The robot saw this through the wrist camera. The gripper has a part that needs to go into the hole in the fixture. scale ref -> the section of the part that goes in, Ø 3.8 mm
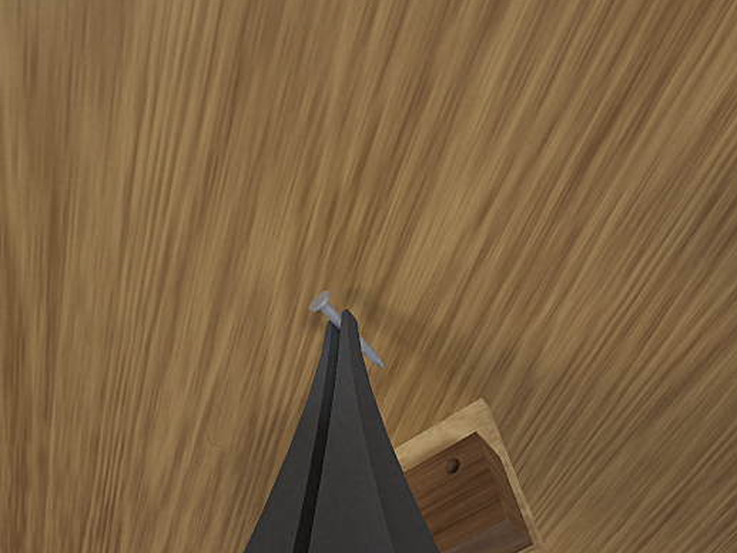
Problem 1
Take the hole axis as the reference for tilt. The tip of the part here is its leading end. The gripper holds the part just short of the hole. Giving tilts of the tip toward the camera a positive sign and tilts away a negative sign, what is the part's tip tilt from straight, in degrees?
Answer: +6°
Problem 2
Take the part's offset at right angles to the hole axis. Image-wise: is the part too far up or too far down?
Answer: Too far up
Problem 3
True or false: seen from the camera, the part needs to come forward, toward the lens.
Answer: True
